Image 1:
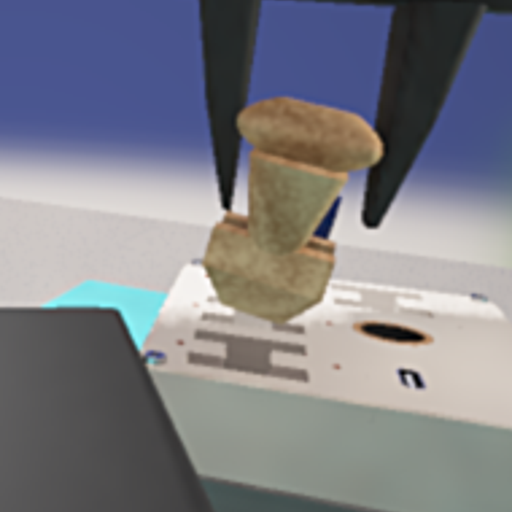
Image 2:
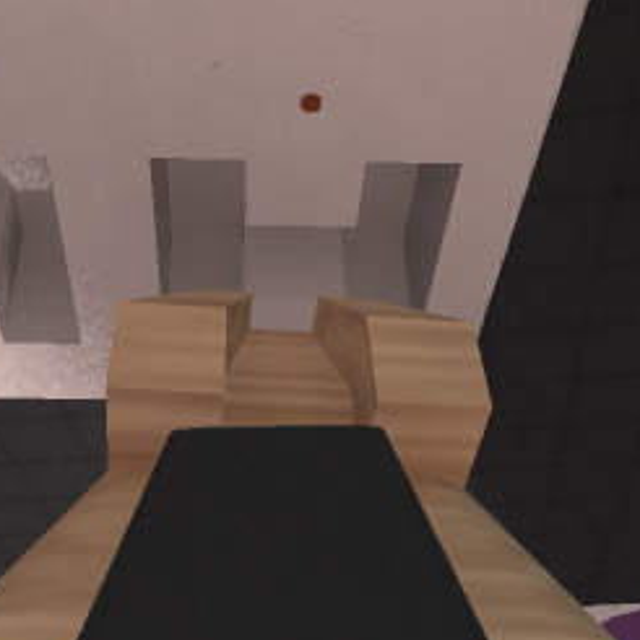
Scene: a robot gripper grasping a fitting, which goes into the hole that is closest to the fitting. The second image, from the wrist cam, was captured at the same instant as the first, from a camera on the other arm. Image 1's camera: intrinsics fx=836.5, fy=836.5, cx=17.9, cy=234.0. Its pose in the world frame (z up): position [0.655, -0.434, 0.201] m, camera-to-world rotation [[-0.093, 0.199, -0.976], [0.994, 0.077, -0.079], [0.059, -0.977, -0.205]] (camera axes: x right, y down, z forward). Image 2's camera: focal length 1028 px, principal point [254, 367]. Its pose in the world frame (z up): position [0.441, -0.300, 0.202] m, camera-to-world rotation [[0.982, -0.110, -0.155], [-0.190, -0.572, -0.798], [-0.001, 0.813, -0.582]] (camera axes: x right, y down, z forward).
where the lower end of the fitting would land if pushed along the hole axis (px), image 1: [248, 351]
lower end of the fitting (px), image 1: [253, 307]
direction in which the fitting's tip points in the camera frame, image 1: [-0.22, 0.94, 0.25]
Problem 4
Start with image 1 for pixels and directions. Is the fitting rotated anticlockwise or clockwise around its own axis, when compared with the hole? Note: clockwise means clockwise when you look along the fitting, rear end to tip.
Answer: clockwise
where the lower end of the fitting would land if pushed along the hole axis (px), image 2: [276, 263]
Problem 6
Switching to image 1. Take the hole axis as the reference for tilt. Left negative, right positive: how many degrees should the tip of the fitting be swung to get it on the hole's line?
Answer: 10°
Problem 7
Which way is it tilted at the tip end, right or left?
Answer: left
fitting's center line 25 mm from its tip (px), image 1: [281, 222]
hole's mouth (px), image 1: [247, 353]
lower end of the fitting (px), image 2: [277, 353]
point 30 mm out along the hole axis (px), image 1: [260, 248]
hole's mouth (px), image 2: [297, 264]
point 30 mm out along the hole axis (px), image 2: [304, 499]
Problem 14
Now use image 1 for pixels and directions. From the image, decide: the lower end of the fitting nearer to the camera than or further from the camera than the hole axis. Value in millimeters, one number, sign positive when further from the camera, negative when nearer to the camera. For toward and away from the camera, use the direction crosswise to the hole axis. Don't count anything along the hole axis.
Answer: 2.4
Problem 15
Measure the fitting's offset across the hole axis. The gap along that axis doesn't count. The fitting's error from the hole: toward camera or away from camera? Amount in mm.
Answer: Away from camera, 2.4 mm.
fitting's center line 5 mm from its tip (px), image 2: [278, 386]
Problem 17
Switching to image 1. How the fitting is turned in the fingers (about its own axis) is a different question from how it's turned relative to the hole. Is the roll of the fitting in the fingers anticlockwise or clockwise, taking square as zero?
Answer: clockwise
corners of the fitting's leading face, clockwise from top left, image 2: [203, 289], [366, 299], [343, 410], [196, 402]
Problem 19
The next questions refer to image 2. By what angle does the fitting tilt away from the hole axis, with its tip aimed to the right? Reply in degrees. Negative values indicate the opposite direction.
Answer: -1
